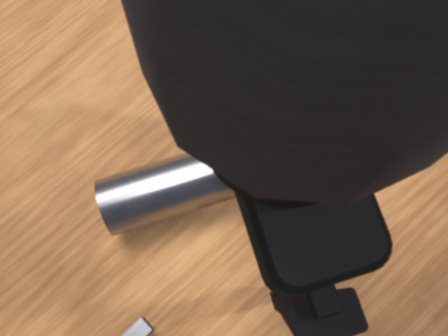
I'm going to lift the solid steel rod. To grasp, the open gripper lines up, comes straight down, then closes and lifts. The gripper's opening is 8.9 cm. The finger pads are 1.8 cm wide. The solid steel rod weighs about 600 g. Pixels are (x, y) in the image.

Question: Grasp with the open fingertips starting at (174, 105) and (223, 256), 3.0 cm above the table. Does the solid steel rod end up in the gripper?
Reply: No
